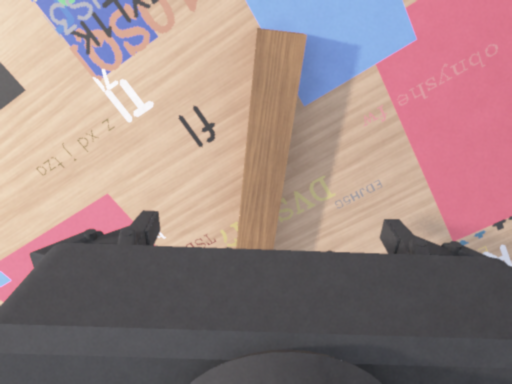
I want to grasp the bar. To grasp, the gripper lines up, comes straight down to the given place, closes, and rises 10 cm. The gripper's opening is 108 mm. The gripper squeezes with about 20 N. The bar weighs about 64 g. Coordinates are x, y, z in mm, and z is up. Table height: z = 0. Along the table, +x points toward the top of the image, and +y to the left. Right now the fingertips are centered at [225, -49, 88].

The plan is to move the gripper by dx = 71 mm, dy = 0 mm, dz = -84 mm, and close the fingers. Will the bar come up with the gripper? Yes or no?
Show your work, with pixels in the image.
Open fingertips: [179, 47] and [356, 54]
Their height above the table: 4 mm
Way in: clear.
The fingers overlap it by 14 mm from their tips.
Width at the pads: 27 mm
Once gripped, the pads press on it head-on.
Weight: about 64 g
Center of mass: [261, 186], 90 mm horizontally from the middle of where it's gripped
The pads can hold that.
Answer: Yes

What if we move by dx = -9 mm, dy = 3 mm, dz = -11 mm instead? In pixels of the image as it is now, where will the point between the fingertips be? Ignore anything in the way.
[264, 227]

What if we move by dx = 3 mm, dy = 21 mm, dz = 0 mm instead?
[227, 219]

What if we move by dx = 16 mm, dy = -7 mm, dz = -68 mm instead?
[279, 145]

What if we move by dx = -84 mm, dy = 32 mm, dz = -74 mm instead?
[224, 263]
